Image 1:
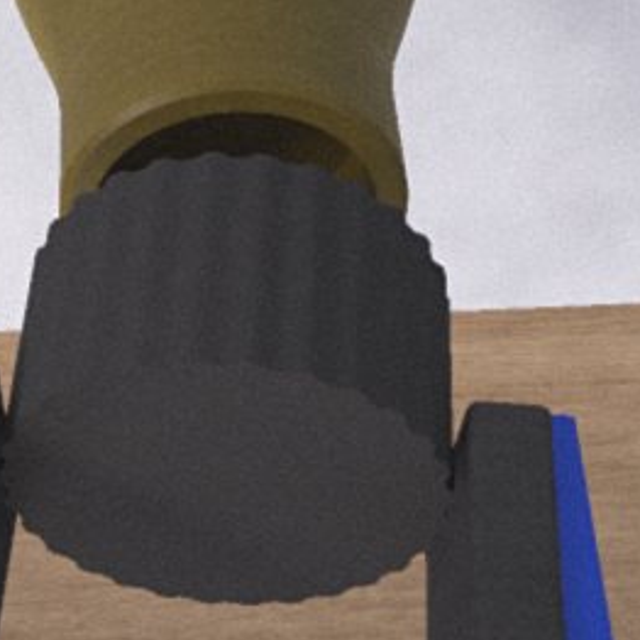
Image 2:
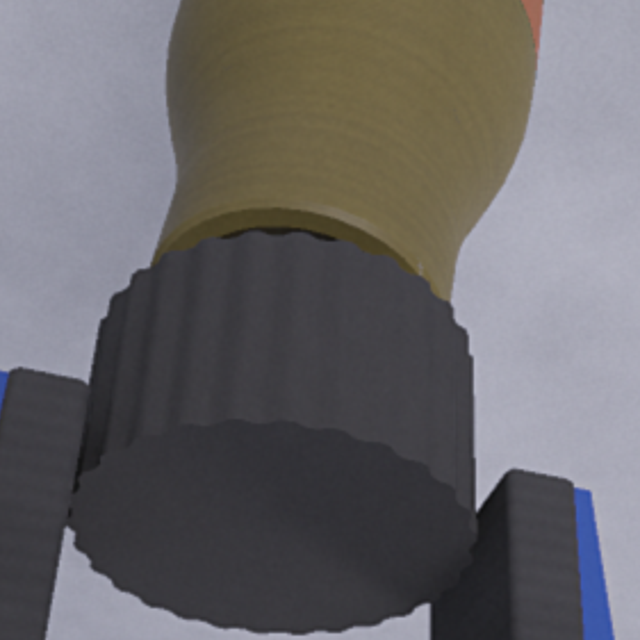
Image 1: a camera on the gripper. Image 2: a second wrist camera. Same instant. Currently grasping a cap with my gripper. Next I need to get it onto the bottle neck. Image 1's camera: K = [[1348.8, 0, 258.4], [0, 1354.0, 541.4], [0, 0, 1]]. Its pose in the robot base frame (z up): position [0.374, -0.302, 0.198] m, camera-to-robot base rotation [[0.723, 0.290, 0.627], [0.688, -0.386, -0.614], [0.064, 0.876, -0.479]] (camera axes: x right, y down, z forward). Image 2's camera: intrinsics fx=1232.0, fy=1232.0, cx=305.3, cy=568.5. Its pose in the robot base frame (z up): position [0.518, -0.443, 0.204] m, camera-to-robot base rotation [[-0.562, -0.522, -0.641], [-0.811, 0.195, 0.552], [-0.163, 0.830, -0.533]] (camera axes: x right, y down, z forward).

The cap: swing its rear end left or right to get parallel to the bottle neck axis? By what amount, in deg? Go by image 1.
Right, 7°
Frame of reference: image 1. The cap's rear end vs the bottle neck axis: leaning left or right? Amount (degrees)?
Left, 7°
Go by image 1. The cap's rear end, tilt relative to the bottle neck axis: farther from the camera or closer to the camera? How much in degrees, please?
Closer, 2°
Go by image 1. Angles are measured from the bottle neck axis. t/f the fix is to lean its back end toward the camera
false
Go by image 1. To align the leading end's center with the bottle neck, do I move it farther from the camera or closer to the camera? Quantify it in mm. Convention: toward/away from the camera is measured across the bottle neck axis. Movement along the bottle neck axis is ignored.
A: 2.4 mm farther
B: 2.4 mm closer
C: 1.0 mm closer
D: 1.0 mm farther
B
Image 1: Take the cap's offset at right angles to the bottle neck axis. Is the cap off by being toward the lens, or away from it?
Away from the lens, 2.4 mm.
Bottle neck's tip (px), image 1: (235, 220)
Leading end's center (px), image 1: (240, 308)
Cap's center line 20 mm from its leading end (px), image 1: (226, 487)
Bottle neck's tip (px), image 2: (293, 323)
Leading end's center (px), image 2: (284, 369)
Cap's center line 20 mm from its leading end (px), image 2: (271, 530)
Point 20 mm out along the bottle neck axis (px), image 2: (260, 465)
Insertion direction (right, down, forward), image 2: [0.16, -0.83, 0.53]
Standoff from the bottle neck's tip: 8.8 mm
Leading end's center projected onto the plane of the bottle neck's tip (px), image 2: (298, 309)
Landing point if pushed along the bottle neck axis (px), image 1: (235, 237)
